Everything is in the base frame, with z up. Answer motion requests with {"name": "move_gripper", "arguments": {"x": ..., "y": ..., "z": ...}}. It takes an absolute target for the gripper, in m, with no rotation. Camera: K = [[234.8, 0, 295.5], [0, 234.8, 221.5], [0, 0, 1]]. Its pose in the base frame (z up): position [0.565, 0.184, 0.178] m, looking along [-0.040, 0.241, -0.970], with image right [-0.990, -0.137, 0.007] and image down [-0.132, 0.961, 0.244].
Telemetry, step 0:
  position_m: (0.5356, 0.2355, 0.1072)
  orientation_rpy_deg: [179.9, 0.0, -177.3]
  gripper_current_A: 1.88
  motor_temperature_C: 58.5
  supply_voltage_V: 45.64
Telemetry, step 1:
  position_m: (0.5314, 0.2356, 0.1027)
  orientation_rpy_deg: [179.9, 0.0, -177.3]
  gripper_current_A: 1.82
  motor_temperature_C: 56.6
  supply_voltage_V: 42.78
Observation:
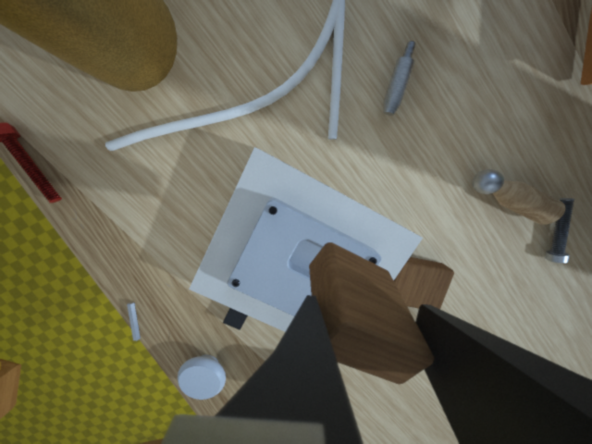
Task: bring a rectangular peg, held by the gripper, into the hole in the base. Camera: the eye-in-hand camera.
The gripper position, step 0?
(0.5356, 0.2355, 0.1072)
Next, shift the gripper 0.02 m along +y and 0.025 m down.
{"name": "move_gripper", "arguments": {"x": 0.5314, "y": 0.2556, "z": 0.0777}}
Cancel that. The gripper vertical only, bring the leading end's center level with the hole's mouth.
{"name": "move_gripper", "arguments": {"x": 0.5314, "y": 0.2356, "z": 0.0646}}
